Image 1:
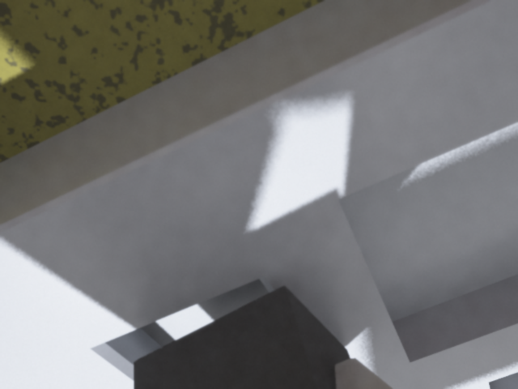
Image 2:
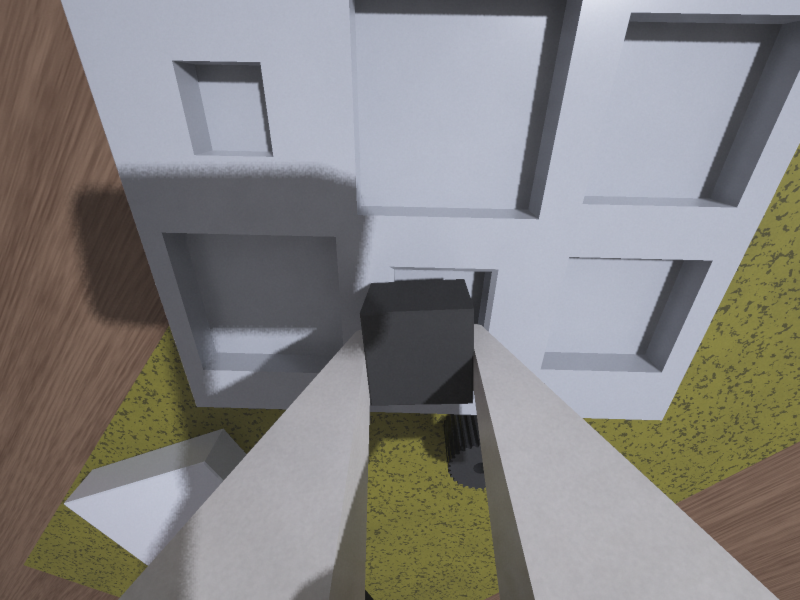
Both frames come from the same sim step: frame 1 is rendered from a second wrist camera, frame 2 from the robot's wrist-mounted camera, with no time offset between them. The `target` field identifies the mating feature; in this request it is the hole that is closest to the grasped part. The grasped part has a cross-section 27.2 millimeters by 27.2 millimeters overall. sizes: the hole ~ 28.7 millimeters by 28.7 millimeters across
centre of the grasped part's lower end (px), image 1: (249, 352)
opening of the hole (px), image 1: (220, 359)
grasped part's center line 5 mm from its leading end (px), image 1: (255, 380)
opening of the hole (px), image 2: (439, 314)
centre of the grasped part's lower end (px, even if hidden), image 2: (419, 322)
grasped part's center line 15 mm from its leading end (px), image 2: (419, 346)
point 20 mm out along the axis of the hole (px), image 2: (445, 354)
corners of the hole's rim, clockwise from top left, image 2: (393, 271), (492, 273), (480, 353), (393, 351)
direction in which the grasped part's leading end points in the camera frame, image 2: [0.05, -0.38, 0.92]
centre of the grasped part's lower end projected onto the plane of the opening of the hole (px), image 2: (419, 318)
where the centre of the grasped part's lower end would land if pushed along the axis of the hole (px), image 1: (248, 342)
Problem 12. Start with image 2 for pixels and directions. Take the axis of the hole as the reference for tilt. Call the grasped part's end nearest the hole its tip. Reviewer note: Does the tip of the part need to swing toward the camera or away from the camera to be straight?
The tip needs to swing 6.5° toward the camera.
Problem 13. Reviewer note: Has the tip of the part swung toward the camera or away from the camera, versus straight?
The tip has swung 6.5° away from the camera.
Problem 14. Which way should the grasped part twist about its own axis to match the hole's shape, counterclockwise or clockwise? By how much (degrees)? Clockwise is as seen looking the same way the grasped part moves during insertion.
clockwise, 5.0 degrees
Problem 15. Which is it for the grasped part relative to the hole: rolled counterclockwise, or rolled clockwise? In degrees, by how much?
counterclockwise, 5.0 degrees
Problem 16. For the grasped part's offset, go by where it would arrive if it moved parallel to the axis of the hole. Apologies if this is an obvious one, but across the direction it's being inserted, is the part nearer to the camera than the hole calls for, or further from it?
further
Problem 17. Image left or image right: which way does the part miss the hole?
Image left
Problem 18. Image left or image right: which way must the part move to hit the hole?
Image right
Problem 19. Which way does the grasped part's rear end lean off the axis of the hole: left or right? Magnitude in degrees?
left, 1.1 degrees
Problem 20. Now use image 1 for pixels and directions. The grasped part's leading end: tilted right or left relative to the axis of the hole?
left
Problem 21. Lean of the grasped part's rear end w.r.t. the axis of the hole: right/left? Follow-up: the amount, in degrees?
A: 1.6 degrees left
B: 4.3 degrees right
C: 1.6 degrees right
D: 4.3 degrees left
B
